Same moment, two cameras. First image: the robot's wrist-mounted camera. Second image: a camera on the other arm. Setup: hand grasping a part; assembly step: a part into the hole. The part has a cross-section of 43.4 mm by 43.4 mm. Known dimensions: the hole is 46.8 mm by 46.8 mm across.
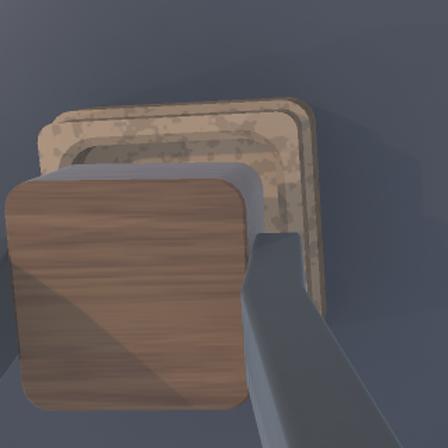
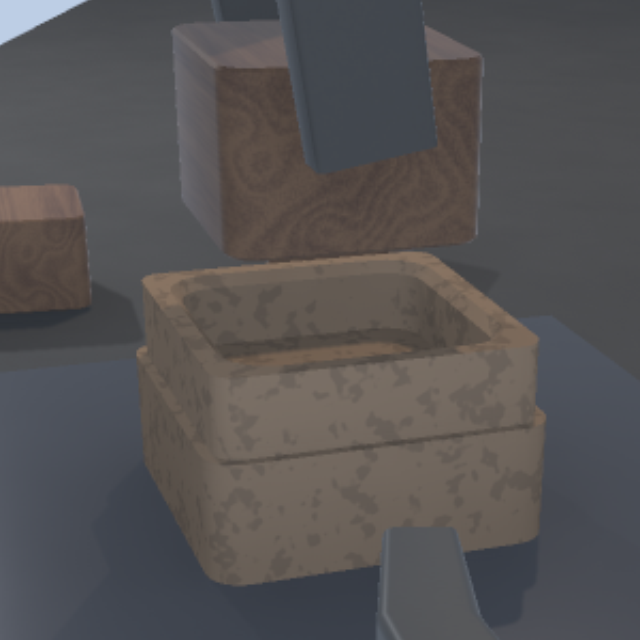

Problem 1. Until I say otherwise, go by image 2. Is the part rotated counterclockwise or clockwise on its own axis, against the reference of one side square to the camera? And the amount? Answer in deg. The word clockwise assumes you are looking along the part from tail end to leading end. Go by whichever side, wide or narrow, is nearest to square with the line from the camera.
15 deg counterclockwise
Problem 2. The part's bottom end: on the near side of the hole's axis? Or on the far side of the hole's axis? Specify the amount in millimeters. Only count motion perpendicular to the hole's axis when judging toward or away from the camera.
0.4 mm to the near side
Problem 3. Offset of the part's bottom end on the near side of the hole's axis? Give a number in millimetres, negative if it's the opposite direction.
0.4
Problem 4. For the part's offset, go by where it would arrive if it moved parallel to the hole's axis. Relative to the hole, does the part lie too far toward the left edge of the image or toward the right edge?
It lies too far toward the left edge.
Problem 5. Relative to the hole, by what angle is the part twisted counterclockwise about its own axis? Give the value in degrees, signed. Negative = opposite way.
-2
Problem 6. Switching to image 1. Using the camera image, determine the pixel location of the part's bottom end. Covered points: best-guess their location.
(163, 265)
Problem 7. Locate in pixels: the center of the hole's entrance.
(177, 246)
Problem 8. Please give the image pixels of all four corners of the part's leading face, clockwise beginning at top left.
(55, 167), (259, 164), (267, 360), (72, 362)
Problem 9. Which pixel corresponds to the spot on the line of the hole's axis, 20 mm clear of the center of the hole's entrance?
(158, 264)
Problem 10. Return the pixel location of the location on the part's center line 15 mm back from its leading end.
(148, 281)
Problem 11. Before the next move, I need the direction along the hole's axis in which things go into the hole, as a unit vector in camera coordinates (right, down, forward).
[0.02, -0.23, 0.97]
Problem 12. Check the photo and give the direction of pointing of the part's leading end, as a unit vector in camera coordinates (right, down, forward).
[0.02, -0.23, 0.97]
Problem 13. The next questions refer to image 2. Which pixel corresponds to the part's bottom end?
(325, 218)
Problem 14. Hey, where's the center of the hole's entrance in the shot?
(332, 308)
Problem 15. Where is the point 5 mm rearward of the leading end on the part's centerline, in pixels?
(324, 189)
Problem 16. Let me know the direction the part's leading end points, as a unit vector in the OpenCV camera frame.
[-0.02, 0.87, 0.49]
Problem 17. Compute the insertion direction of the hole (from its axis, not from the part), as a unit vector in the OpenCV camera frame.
[-0.02, 0.87, 0.49]
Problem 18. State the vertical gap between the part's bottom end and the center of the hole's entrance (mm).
16.0
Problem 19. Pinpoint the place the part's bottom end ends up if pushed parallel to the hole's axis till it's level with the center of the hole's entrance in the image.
(326, 308)
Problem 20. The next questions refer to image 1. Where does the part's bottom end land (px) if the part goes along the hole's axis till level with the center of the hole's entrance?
(178, 251)
